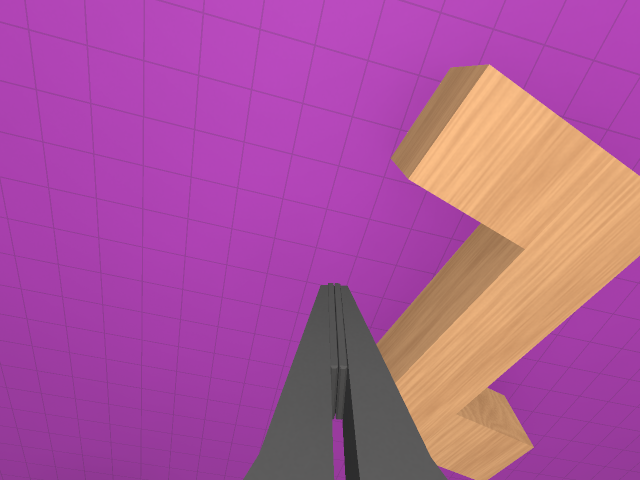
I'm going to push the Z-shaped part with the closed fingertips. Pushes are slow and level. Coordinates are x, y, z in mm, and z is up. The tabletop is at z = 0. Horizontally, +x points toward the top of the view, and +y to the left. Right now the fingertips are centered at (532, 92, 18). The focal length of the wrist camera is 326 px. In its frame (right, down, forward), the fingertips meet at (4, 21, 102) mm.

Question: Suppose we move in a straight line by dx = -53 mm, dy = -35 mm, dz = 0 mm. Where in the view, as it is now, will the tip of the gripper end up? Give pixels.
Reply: (421, 417)

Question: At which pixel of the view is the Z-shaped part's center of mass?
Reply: (470, 319)

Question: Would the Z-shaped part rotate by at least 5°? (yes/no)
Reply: yes

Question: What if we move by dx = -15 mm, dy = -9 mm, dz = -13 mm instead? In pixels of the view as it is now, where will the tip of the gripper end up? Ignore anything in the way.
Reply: (356, 316)

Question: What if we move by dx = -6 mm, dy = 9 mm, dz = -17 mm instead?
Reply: (305, 289)

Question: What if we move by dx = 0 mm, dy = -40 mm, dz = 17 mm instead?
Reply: (486, 347)
